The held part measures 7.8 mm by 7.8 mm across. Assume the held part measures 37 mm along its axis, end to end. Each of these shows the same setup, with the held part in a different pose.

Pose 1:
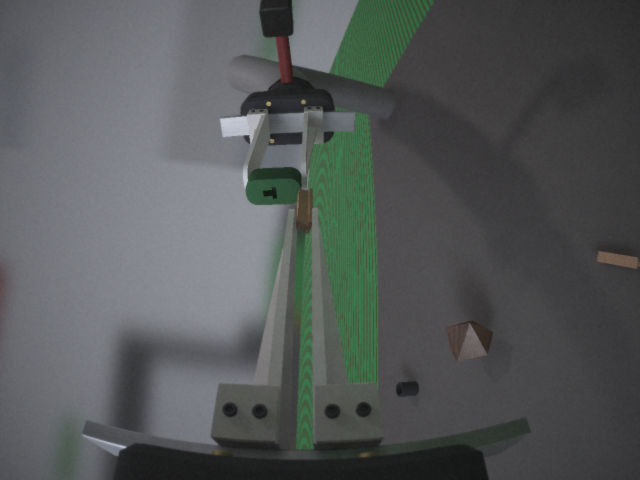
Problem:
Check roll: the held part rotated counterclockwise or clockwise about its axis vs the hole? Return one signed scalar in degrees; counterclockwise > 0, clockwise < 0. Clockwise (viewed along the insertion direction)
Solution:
-18

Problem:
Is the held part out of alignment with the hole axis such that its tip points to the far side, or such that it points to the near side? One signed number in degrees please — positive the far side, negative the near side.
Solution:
1
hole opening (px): (269, 193)
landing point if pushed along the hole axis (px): (304, 190)
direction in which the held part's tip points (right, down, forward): [-0.02, -0.62, 0.78]
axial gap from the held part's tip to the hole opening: 2.5 mm

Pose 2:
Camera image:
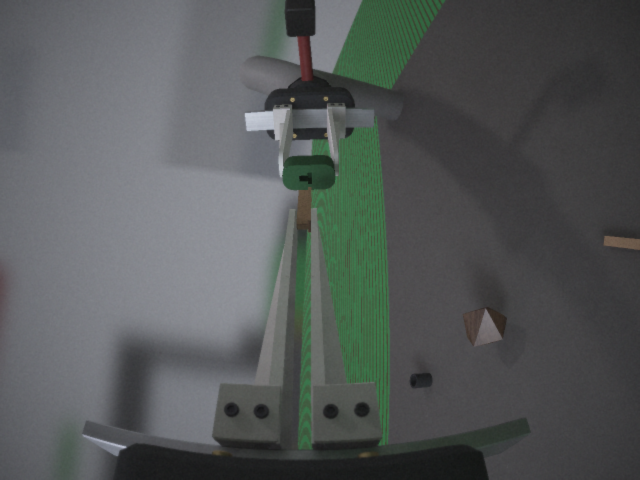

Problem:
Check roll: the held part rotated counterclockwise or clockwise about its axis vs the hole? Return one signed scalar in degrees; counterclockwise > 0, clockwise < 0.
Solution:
0

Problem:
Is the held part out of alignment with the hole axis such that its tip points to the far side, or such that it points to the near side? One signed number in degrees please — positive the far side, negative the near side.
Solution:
0
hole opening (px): (305, 178)
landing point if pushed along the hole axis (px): (305, 178)
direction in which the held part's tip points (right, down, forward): [-0.02, -0.62, 0.78]
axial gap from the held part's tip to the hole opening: 18.4 mm

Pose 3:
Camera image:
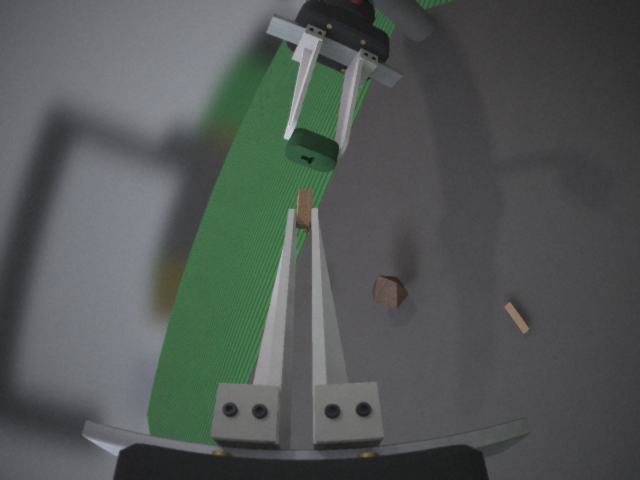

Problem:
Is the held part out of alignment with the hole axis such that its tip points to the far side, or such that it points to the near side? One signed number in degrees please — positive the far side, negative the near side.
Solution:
30
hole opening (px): (307, 158)
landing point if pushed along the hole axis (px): (312, 156)
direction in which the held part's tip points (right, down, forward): [-0.02, -0.62, 0.78]
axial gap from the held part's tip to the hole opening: 28.8 mm

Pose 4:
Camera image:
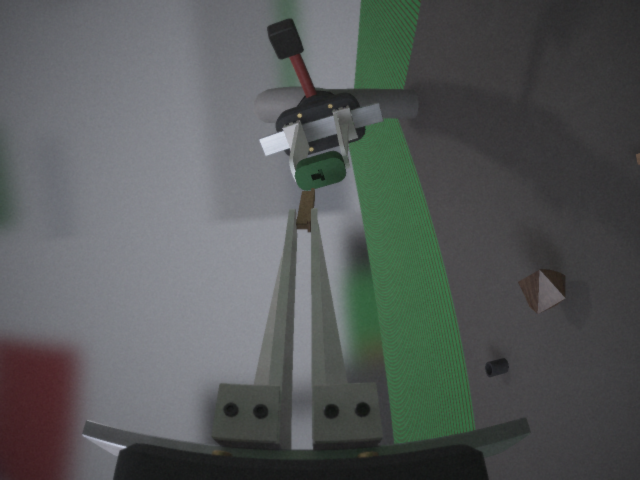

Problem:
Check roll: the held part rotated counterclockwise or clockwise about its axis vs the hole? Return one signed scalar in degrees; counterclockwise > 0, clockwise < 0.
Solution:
-17

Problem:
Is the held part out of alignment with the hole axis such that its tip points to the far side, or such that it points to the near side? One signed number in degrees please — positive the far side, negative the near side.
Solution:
-4
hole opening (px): (317, 176)
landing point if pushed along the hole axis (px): (310, 177)
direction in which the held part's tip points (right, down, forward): [0.04, -0.60, 0.80]
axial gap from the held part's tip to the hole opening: 25.5 mm

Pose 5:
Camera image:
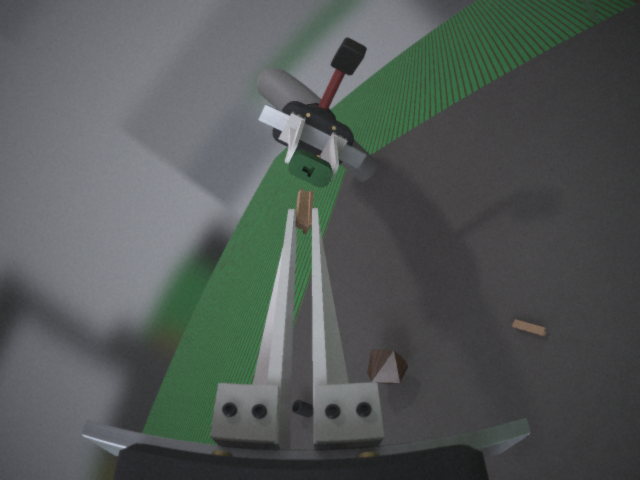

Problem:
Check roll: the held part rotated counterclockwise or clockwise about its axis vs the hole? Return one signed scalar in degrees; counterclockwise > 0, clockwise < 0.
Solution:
0

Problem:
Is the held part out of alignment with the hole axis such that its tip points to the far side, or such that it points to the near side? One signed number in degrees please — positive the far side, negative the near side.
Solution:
-7
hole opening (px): (307, 170)
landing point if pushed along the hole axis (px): (307, 166)
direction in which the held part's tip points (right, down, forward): [0.00, -0.60, 0.80]

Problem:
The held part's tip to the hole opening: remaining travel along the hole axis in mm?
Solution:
Can't tell exactly from this far: roughly 34 to 61 mm. A closer look would help.

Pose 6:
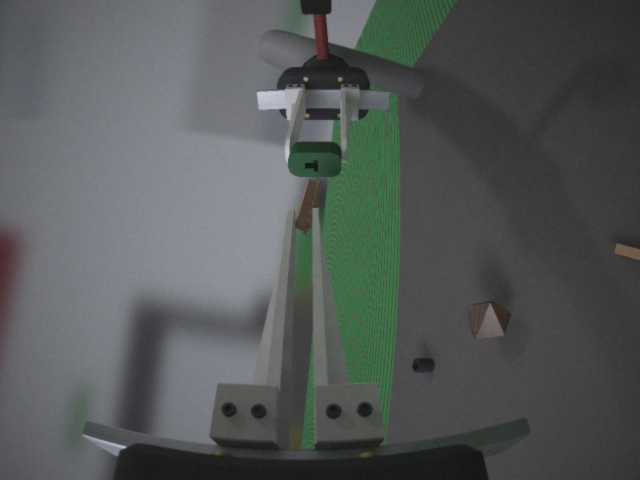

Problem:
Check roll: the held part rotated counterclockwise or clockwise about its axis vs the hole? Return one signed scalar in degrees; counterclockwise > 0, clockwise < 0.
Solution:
-26

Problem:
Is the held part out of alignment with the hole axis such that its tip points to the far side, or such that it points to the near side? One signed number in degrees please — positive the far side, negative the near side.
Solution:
-9
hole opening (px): (311, 165)
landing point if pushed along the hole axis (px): (316, 165)
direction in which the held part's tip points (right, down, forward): [0.16, -0.78, 0.61]
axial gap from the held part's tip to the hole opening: 20.7 mm

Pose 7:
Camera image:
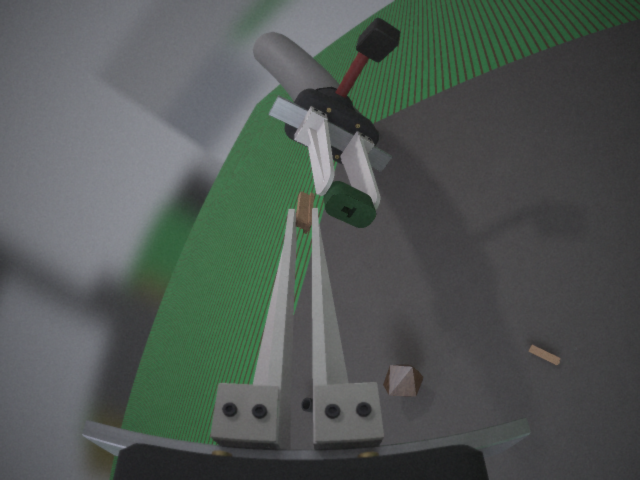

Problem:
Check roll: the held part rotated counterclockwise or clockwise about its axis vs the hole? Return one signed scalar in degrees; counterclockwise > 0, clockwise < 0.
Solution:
3

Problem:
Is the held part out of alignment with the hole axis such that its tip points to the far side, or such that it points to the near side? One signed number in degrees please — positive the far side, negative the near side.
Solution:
7
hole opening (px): (348, 210)
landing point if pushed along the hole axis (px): (305, 194)
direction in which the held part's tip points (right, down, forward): [0.00, -0.55, 0.83]
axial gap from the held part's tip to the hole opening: 0.9 mm

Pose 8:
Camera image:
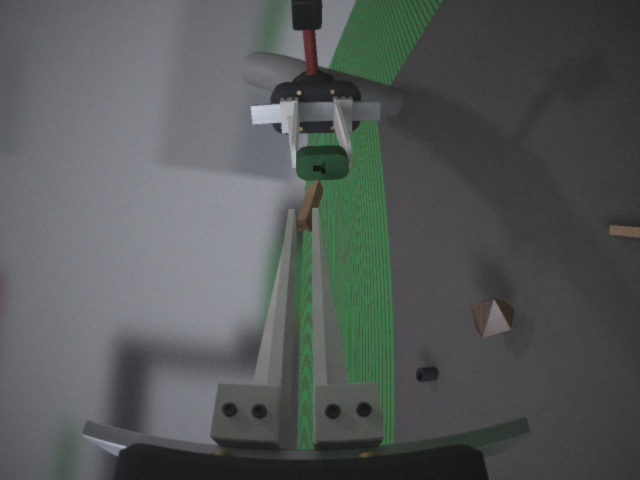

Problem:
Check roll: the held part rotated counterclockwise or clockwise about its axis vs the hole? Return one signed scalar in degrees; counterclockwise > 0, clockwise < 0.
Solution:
21

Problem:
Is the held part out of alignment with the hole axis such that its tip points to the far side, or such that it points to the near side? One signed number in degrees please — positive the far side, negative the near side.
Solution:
-9
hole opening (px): (319, 168)
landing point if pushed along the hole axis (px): (314, 170)
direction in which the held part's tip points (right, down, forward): [0.19, -0.73, 0.66]
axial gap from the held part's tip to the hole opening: 21.1 mm
